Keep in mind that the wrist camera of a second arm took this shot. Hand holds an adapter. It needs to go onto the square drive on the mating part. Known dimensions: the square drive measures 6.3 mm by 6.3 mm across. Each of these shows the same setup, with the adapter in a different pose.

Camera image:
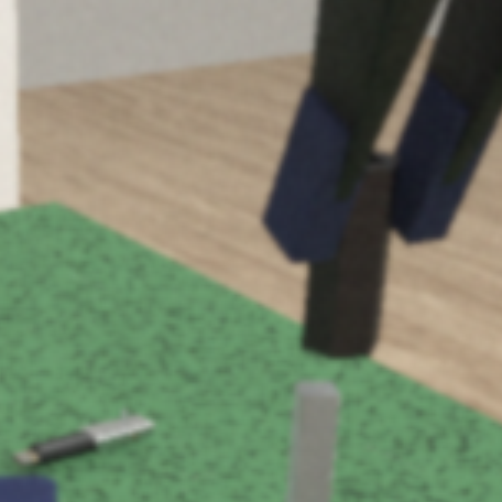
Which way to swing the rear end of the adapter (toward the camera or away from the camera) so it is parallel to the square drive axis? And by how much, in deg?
2 degrees away
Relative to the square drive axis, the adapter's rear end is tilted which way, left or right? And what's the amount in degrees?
0 degrees
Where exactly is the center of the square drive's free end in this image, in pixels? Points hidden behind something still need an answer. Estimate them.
(317, 388)
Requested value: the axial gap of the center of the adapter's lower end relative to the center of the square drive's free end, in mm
7.0

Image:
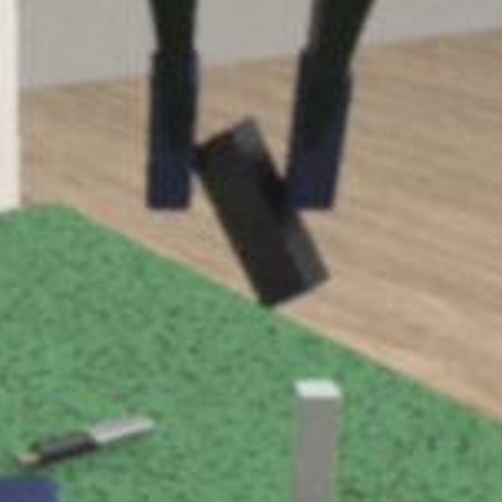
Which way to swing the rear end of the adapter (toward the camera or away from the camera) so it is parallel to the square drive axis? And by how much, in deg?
11 degrees toward
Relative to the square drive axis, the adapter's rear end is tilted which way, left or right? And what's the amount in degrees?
29 degrees left
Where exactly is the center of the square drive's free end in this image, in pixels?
(317, 388)
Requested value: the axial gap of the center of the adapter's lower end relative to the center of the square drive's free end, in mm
9.4

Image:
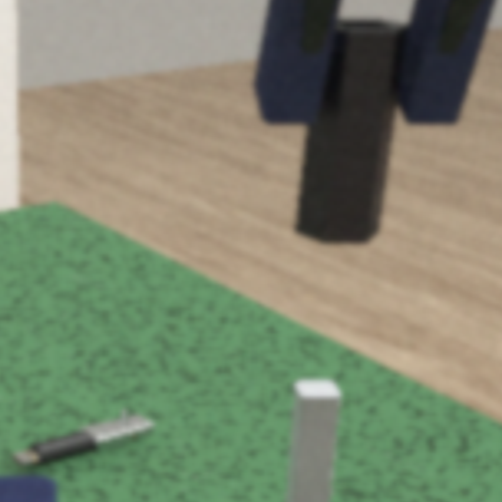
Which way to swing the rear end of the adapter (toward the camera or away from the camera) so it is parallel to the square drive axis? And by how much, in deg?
0 degrees
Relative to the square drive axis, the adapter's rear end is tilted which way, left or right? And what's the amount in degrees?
2 degrees right
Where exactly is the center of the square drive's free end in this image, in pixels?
(317, 388)
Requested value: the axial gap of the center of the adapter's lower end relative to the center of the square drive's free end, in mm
28.4

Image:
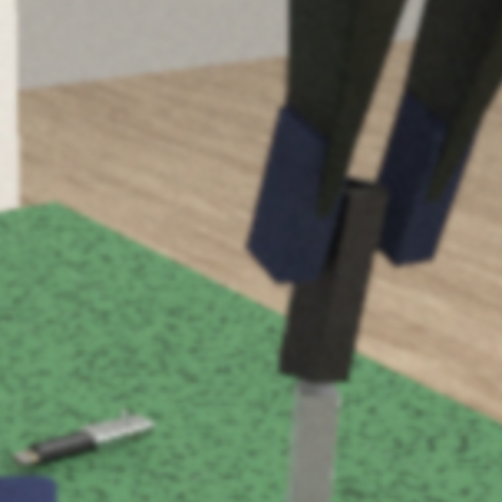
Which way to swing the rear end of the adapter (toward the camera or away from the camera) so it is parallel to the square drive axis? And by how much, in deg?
2 degrees toward
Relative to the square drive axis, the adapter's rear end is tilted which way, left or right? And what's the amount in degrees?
6 degrees right
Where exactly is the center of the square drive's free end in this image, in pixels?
(317, 388)
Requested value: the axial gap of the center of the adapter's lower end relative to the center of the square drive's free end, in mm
3.4

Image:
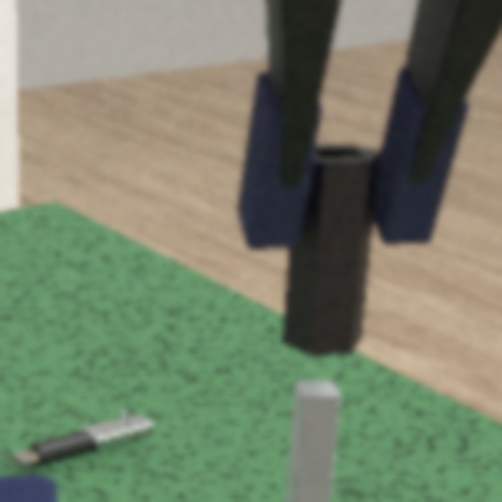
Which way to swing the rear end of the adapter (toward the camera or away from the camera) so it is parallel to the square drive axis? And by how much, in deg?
0 degrees
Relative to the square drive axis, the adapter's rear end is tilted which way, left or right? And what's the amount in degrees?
0 degrees
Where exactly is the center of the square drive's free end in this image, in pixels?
(317, 388)
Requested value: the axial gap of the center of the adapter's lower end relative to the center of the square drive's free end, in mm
8.2

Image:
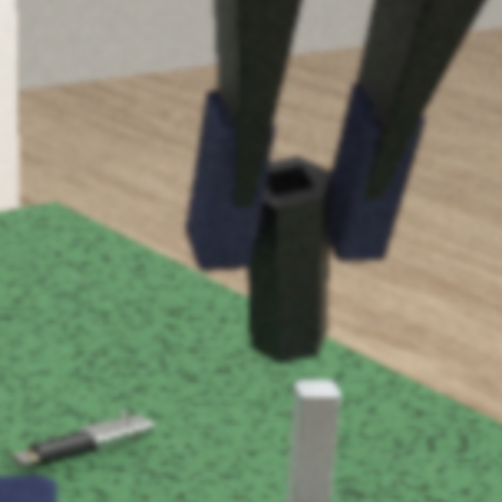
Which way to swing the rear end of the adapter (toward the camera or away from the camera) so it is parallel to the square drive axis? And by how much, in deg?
21 degrees away
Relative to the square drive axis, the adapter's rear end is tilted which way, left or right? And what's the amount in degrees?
3 degrees left
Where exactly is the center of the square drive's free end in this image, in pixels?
(317, 388)
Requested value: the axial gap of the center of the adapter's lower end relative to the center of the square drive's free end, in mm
8.8

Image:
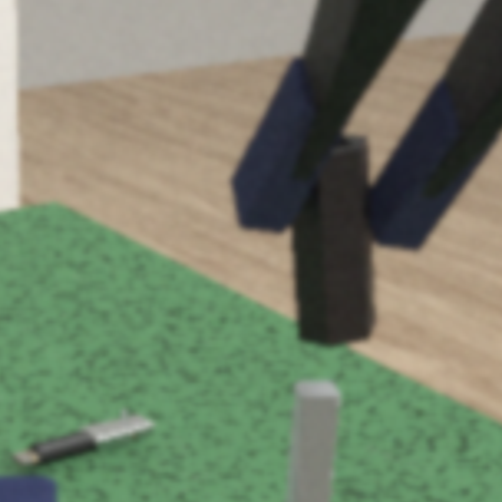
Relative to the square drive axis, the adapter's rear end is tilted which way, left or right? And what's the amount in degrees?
7 degrees left
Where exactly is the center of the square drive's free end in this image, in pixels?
(317, 388)
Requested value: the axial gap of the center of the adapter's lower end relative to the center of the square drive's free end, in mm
9.8

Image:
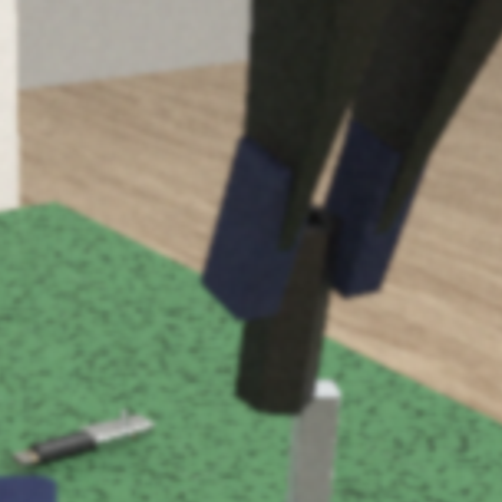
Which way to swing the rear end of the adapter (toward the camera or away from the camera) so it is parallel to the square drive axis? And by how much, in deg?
6 degrees away
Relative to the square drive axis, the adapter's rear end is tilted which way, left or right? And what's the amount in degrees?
3 degrees right
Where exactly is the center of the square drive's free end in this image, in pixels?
(317, 388)
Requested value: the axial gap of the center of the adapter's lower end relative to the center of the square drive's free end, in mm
0.9
